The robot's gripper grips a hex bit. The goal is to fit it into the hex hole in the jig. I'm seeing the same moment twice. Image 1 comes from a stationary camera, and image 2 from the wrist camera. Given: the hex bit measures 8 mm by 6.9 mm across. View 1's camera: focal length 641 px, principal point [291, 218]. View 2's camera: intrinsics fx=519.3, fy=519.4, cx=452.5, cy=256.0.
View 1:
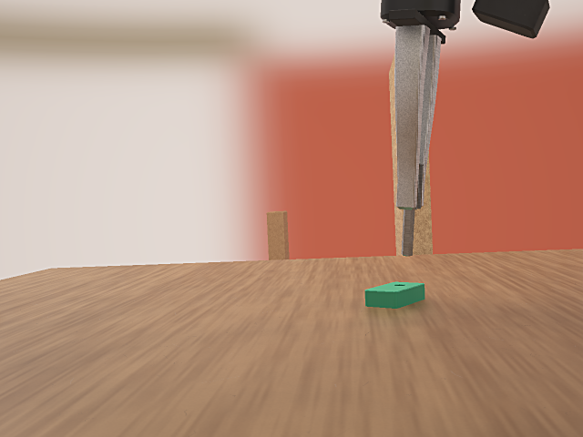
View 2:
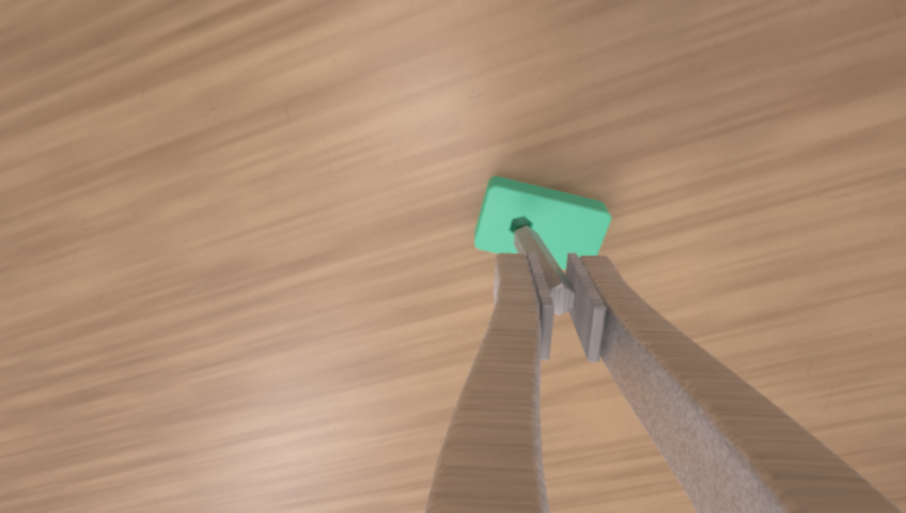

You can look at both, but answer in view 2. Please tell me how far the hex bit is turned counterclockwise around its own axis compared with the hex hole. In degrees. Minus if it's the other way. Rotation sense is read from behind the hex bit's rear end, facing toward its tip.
11
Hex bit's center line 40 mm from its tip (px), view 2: [554, 288]
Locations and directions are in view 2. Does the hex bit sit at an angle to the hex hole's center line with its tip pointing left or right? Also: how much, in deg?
Left, 7°
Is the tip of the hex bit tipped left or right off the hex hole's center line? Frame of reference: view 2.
Left
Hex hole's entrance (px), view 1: [400, 285]
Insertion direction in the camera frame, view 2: [0.06, -0.45, 0.89]
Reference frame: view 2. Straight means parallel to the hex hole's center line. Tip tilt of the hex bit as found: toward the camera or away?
As found, the tip is tilted 6° away from the camera.
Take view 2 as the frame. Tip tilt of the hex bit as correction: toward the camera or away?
As correction, the tip should be tilted 6° toward the camera.
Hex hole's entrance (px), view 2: [521, 227]
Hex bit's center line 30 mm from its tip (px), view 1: [409, 212]
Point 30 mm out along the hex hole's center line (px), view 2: [526, 266]
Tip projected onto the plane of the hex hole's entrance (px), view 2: [521, 212]
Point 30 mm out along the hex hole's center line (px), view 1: [398, 242]
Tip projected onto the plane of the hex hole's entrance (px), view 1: [408, 285]
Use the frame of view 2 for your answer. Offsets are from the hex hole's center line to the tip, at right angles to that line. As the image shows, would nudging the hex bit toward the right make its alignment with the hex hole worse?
Yes
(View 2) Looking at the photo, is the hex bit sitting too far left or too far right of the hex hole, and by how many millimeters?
Too far right, 1 mm
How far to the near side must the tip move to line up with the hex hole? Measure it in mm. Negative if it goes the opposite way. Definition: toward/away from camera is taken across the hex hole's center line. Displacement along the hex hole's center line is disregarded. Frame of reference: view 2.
-5
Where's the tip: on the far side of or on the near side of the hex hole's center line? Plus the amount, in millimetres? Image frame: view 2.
Near side, 5 mm
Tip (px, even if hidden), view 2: [524, 237]
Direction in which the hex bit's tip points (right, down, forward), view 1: [-0.02, 0.99, 0.17]
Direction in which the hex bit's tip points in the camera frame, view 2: [-0.04, -0.34, 0.94]
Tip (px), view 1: [406, 255]
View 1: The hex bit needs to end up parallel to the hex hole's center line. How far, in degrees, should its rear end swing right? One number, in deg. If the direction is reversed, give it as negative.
-5
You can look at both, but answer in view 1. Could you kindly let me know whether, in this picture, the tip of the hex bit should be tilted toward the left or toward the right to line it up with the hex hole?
The tip should be tilted toward the right.
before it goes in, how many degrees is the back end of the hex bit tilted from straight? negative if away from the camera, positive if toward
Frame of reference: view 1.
+8°
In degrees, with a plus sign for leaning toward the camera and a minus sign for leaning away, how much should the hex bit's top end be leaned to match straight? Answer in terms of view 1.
-8°
